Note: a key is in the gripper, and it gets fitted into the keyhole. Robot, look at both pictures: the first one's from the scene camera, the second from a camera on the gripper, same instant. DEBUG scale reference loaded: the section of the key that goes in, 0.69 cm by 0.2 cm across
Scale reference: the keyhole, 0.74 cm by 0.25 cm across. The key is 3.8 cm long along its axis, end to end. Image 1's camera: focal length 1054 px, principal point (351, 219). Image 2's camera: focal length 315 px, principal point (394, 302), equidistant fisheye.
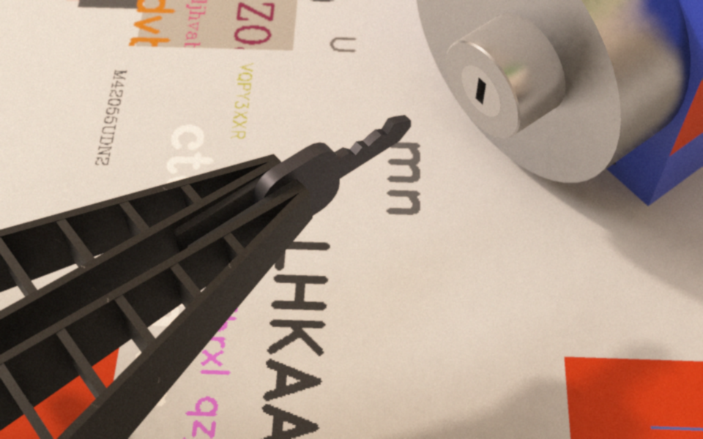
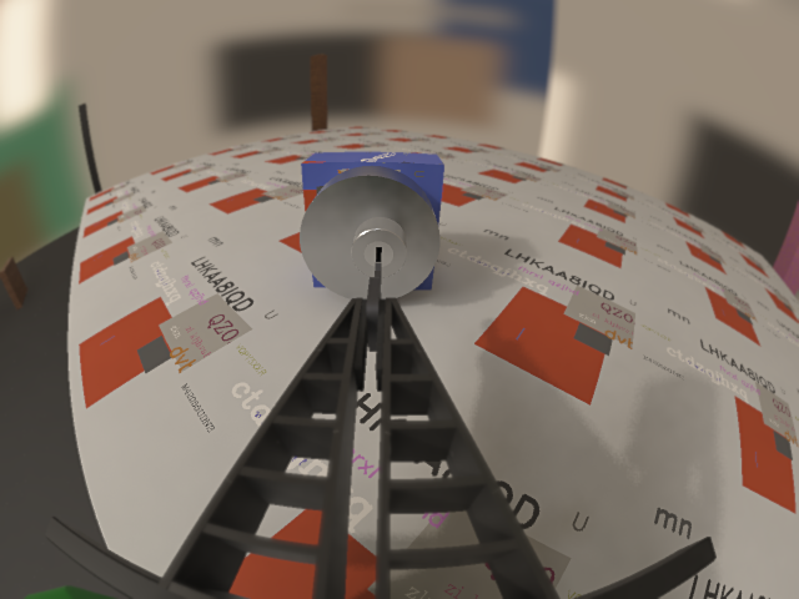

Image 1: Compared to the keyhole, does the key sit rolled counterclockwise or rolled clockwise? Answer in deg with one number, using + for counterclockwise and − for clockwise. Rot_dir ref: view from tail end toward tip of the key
2
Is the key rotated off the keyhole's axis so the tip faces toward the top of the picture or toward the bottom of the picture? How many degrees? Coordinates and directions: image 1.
0°
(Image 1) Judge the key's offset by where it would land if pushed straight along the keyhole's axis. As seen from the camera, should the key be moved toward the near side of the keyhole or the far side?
far
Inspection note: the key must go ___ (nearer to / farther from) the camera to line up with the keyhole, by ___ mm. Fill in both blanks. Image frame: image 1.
Farther from, 7 mm
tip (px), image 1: (408, 120)
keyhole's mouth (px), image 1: (480, 91)
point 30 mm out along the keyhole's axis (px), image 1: (375, 158)
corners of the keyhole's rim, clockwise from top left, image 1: (478, 76), (486, 83), (483, 105), (475, 98)
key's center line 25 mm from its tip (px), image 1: (312, 180)
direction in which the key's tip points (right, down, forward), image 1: [0.79, -0.52, 0.33]
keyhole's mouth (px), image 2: (378, 254)
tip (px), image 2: (378, 264)
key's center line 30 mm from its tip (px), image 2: (374, 317)
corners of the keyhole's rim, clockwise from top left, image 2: (375, 247), (381, 247), (381, 262), (375, 261)
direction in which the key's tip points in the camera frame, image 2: [0.00, -0.60, 0.80]
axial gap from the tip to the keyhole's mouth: 22 mm
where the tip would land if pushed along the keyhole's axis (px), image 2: (380, 239)
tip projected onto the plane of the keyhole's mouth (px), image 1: (487, 71)
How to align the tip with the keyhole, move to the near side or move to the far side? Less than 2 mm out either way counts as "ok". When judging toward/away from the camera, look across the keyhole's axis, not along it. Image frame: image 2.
far side
